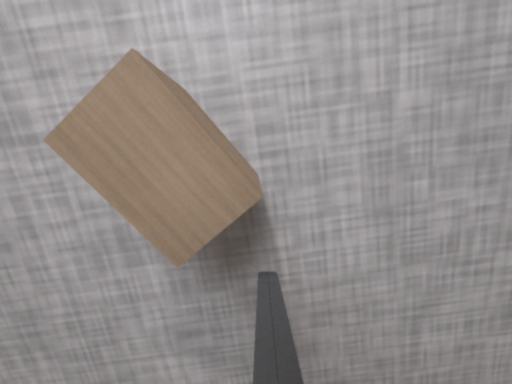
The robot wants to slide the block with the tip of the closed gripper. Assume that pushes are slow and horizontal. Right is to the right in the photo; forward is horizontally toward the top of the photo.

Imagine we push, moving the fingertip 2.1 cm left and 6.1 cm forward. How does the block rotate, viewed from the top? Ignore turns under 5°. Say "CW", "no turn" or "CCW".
CCW

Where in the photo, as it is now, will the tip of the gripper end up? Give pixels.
[230, 174]
